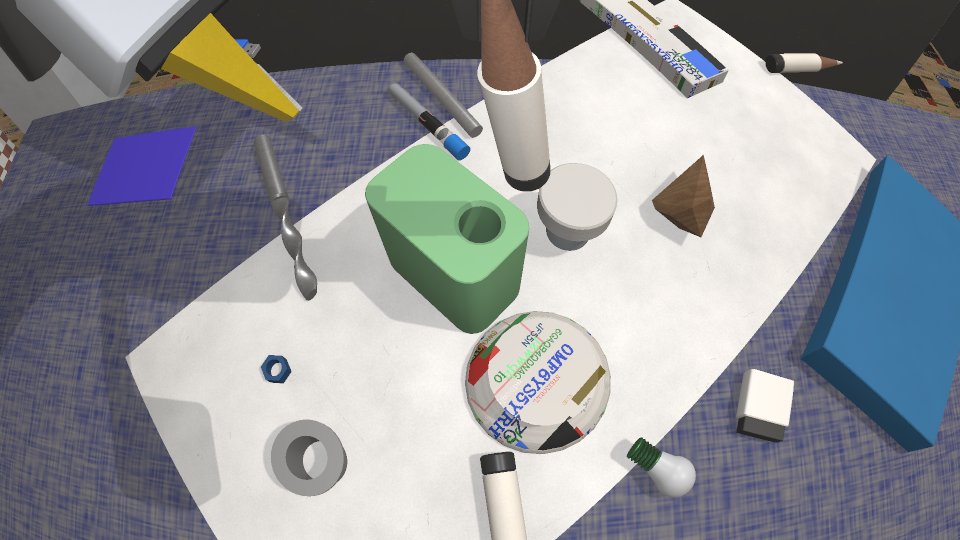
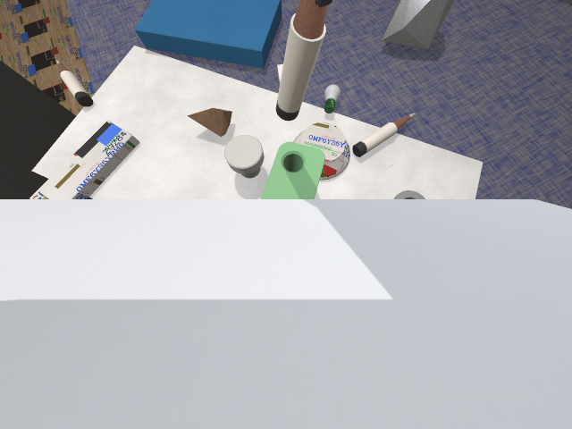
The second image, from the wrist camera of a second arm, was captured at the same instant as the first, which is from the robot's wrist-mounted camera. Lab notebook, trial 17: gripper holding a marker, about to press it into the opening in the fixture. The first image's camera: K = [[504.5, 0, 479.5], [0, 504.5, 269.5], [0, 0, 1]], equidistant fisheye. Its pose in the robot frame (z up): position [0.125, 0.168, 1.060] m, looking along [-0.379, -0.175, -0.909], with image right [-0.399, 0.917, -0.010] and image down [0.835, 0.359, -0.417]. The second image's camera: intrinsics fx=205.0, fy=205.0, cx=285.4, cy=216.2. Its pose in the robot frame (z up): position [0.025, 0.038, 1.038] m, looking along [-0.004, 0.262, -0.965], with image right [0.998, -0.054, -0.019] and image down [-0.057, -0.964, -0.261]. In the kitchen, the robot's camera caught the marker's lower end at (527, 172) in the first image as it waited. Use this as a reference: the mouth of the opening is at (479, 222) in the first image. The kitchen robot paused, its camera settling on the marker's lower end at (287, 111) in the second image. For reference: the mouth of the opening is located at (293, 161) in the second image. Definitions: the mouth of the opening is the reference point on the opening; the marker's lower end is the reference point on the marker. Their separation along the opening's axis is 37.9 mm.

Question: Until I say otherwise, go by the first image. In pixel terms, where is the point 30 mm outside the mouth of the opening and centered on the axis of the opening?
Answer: (478, 178)
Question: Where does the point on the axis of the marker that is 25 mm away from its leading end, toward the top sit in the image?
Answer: (520, 131)
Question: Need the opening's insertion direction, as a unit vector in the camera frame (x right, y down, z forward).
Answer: [0.01, 0.42, 0.91]
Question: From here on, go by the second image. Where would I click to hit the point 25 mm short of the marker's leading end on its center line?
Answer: (294, 80)
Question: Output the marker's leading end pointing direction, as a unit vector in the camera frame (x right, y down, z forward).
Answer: [-0.16, 0.18, 0.97]
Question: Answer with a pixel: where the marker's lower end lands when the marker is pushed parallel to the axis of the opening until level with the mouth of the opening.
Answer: (287, 145)
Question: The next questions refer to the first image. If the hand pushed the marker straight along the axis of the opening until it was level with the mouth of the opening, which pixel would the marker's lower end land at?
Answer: (520, 228)
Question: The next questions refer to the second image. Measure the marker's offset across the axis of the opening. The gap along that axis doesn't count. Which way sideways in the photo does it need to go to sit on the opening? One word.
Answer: right
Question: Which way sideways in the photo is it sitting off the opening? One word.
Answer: left
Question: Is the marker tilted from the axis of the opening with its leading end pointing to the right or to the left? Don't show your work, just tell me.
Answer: Left
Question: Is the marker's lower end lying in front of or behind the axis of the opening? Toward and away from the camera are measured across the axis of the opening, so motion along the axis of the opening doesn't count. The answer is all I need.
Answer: Behind
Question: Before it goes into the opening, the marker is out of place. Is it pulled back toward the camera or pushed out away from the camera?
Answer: Pushed out
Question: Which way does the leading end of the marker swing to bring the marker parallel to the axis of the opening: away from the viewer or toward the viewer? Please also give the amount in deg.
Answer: 5° toward
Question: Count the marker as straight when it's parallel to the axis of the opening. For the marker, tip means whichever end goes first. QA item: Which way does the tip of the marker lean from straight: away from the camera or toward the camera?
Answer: The tip leans 5° away from the camera.
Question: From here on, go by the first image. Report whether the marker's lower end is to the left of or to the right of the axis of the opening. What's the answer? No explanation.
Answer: Right
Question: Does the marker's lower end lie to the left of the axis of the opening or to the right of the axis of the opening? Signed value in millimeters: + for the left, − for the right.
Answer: -16.3
